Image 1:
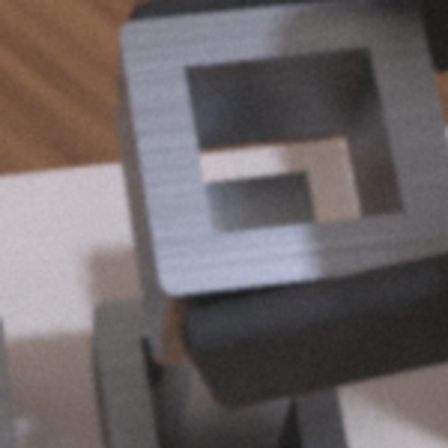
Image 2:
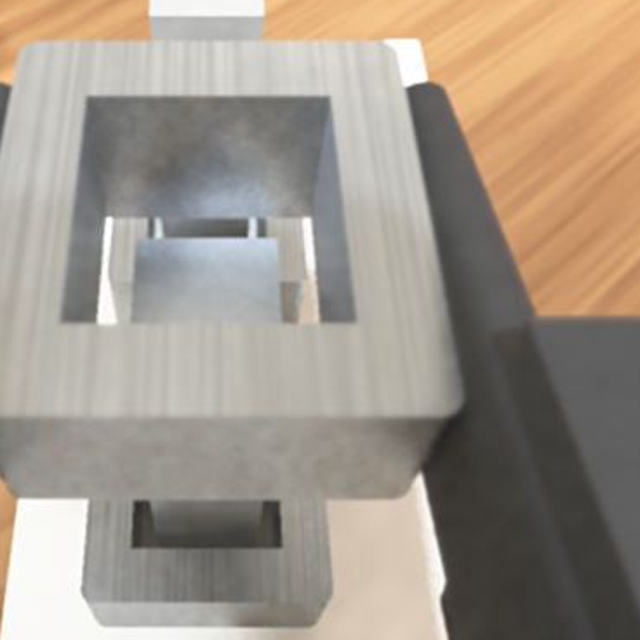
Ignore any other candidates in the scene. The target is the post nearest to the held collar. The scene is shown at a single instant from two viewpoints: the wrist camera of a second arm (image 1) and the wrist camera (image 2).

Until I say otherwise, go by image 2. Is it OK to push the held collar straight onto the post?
Yes. It's lined up and straight, so guide it straight on.
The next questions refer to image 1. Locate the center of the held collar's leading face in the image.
x=273, y=220
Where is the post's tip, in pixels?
x=257, y=230
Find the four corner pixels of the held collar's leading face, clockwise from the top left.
x=112, y=112, x=386, y=83, x=441, y=334, x=153, y=367
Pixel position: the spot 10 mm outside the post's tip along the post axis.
x=267, y=185
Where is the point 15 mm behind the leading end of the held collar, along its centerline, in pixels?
x=290, y=149
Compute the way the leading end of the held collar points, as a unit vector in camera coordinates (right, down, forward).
[-0.01, 0.37, 0.93]
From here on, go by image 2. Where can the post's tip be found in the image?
x=206, y=302
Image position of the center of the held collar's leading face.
x=208, y=311
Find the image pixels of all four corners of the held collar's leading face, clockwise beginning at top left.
x=51, y=166, x=365, y=166, x=413, y=501, x=3, y=501
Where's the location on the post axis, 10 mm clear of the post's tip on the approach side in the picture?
x=205, y=243
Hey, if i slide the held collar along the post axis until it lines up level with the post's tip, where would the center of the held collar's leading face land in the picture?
x=208, y=319
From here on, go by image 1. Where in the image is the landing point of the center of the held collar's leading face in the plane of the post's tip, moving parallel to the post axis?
x=272, y=227
